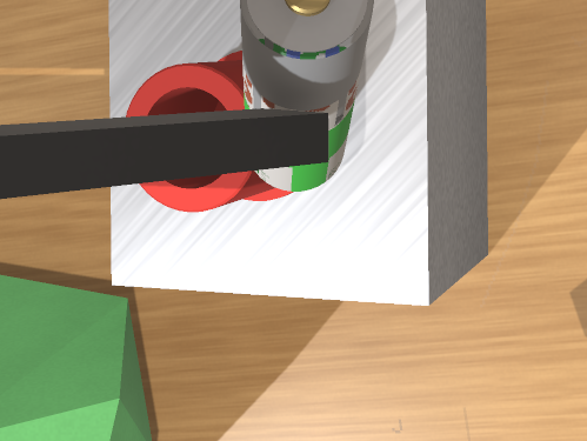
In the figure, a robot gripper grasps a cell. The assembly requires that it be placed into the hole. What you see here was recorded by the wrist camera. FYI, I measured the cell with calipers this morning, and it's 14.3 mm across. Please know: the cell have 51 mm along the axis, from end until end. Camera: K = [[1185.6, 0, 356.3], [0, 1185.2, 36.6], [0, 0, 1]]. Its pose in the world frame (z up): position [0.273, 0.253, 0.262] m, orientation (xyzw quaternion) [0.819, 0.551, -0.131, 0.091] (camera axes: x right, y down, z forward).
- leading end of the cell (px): (295,144)
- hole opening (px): (188,138)
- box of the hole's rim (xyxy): [143, 87, 234, 188]
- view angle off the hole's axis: 27°
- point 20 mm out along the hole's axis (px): (128,149)
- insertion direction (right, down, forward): [0.31, -0.01, 0.95]
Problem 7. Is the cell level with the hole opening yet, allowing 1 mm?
no
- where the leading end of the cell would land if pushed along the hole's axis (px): (338,133)
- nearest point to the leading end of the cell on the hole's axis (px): (132,148)
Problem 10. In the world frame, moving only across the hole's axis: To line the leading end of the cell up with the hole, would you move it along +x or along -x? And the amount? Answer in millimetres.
8.7 mm -x
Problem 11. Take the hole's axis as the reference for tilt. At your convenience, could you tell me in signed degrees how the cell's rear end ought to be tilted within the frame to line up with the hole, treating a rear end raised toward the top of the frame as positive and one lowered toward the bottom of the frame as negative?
-18°
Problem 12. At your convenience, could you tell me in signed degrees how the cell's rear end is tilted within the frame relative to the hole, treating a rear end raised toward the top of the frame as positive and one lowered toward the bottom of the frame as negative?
+18°
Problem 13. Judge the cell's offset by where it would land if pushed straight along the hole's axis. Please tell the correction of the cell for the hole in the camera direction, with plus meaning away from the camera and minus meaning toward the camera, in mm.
+26.2 mm
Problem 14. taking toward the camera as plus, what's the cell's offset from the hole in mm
+26.2 mm
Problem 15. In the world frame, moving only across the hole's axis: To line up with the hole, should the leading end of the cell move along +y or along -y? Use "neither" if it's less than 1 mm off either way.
-y
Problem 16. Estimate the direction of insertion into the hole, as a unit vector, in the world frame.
[0.00, 0.00, -1.00]
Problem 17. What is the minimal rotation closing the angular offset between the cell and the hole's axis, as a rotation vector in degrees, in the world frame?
[29, 15, 0]
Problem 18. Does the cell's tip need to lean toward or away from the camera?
It needs to lean toward the camera.
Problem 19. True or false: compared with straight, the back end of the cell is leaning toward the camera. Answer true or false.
true
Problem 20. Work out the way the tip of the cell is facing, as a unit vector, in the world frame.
[0.24, -0.48, -0.84]
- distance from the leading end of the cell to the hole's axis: 26.6 mm
